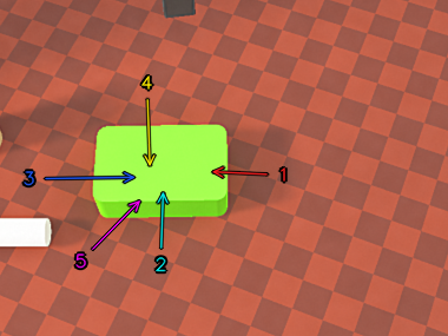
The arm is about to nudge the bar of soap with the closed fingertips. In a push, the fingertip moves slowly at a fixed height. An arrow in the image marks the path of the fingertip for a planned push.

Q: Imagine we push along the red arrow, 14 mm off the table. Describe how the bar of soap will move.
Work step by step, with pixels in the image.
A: The push goes from (267, 174) to (213, 171).
In the image, it goes mostly left.
The center of mass is at (162, 171).
The push's line passes through the center of mass.
Pushing left, through the center of mass, slides it with almost no turn.
Answer: It slides along with almost no turn.
